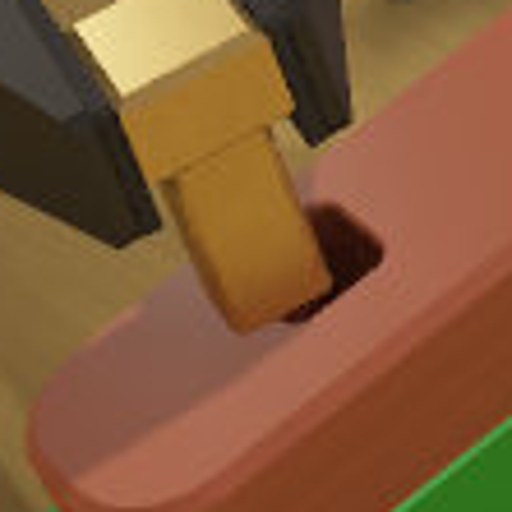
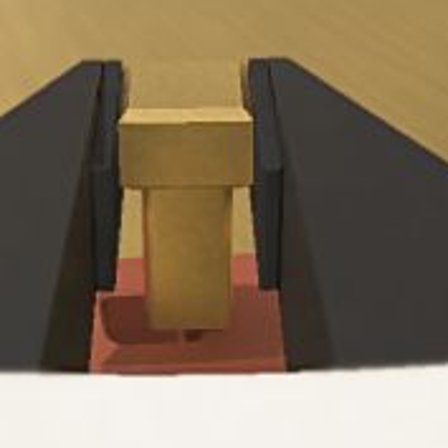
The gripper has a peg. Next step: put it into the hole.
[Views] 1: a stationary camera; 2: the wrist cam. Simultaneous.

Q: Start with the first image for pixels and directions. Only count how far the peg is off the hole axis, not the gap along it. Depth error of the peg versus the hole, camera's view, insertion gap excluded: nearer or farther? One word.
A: nearer

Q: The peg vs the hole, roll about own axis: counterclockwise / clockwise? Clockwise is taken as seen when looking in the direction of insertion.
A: clockwise

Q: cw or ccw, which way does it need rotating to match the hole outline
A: ccw

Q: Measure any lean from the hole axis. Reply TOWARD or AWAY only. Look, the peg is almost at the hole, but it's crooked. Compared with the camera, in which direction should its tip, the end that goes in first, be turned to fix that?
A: AWAY

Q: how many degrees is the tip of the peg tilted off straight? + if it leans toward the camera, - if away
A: +3°

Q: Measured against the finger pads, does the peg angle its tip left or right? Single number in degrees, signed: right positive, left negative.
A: 0
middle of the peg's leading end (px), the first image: x=268, y=288
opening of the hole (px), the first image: x=309, y=261
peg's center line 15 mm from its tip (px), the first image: x=212, y=152
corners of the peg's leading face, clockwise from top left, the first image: x=207, y=285, x=293, y=239, x=329, y=290, x=242, y=337
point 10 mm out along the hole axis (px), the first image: x=267, y=179
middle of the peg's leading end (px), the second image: x=188, y=309
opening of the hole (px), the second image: x=150, y=315
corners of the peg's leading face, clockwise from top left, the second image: x=152, y=289, x=224, y=288, x=226, y=330, x=150, y=331
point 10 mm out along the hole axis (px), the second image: x=155, y=239
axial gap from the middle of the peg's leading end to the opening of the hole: 0.6 mm
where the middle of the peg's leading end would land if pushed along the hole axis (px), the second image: x=188, y=313
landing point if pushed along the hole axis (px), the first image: x=270, y=293

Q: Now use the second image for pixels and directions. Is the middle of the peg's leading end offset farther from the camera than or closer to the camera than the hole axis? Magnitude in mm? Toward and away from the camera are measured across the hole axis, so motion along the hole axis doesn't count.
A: 0.9 mm farther

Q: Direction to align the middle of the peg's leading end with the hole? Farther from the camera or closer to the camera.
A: closer
